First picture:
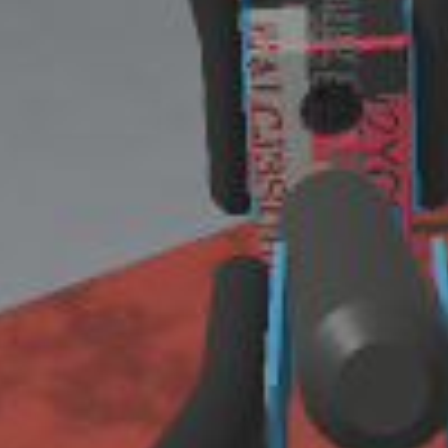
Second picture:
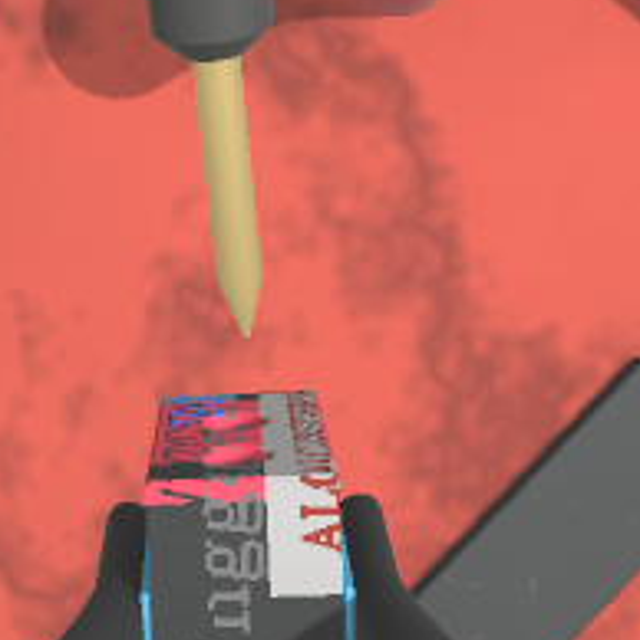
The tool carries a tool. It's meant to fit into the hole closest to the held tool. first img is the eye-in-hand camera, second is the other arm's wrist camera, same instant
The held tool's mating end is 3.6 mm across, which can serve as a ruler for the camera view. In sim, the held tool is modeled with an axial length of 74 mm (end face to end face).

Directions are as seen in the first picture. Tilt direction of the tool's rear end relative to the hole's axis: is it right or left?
right
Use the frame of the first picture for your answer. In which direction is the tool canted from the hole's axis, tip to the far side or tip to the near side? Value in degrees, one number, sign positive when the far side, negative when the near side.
18
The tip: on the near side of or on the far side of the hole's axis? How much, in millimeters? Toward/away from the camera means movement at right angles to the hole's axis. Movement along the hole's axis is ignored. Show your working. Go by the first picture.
The first picture: tip at (320, 172), hole at (332, 113)
The second picture: tip at (246, 336), hole at (236, 455)
Let g be the gap along the axis, d the offset away from the first picture's camera, and s the offset to the right in the first picture
s ≈ -1.2 mm
In the first picture it looks 5.3 mm out along the axis: 0.43 g + 0.9 d + 0.01 s = 5.3
In the second picture it looks 9.7 mm out along the axis: 0.96 g + 0.27 d + 0.01 s = 9.7
Solving: g = 9.8 mm, d = 1.2 mm
=> 1.2 mm to the far side
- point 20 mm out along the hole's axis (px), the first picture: (333, 213)
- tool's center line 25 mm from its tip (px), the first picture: (335, 223)
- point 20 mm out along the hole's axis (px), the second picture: (225, 213)
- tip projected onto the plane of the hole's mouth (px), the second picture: (251, 450)
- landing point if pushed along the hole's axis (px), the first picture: (320, 126)
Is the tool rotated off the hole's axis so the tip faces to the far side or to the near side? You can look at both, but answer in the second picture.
far side
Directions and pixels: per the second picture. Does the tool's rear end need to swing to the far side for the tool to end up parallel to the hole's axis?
yes
